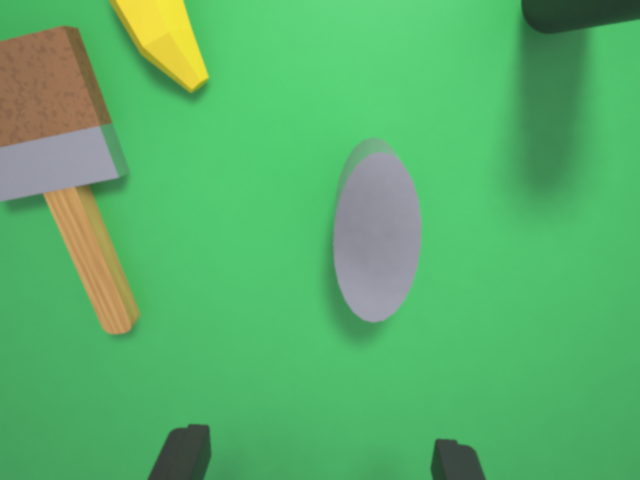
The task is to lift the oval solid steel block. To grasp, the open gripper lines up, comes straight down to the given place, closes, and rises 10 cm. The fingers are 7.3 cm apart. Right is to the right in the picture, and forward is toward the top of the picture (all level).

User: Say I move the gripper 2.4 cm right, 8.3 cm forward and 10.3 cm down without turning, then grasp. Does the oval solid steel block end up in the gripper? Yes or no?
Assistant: No

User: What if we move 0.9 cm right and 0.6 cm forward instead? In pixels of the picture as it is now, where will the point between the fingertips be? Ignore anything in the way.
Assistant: (348, 435)
